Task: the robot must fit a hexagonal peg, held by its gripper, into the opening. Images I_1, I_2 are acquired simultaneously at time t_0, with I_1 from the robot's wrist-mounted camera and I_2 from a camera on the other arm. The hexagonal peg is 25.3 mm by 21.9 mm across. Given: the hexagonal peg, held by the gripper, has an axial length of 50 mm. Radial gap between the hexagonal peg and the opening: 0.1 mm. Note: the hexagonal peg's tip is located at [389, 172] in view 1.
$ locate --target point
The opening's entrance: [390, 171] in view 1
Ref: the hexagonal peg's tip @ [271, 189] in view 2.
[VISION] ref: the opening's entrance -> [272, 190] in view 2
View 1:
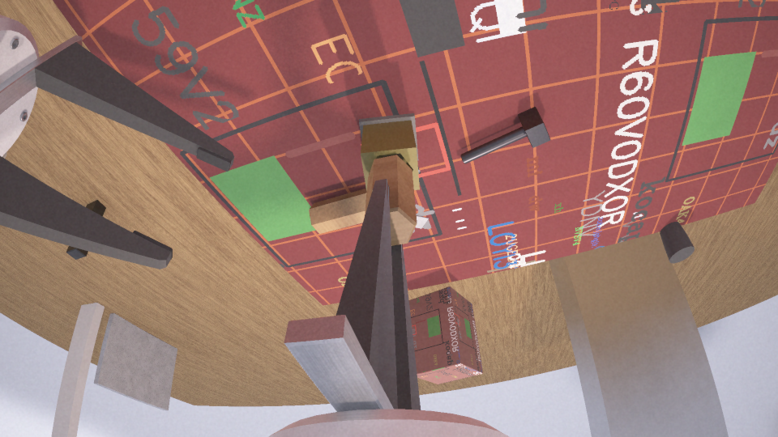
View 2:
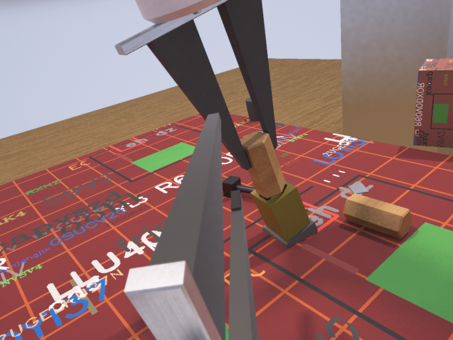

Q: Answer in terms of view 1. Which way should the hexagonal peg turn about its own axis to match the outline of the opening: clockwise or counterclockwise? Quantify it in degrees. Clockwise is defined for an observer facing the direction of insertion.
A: 6 degrees clockwise
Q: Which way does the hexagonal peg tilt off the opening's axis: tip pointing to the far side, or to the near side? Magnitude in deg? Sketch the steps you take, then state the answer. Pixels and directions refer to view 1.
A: If it were straight, the hexagonal peg would be seen about 29° from end-on
It's seen about 31° from end-on
Its tail end leans 31 - 29 = 2° to the far side, so its tip points to the near side
Answer: 2 degrees to the near side
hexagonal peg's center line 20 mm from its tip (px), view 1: [389, 192]
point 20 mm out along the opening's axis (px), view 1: [391, 190]
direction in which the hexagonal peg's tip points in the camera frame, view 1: [0.00, -0.62, 0.79]
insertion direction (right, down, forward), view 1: [-0.02, -0.58, 0.81]
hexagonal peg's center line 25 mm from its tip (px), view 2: [262, 165]
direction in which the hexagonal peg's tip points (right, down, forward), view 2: [0.35, 0.78, 0.51]
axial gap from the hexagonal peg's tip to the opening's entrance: 2.0 mm
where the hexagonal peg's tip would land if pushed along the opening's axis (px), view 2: [272, 190]
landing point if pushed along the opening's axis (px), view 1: [389, 170]
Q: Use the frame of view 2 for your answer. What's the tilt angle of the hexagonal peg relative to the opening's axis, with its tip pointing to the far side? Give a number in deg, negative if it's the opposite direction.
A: 0
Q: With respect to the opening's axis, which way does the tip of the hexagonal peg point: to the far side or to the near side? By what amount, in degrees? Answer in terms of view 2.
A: 0 degrees
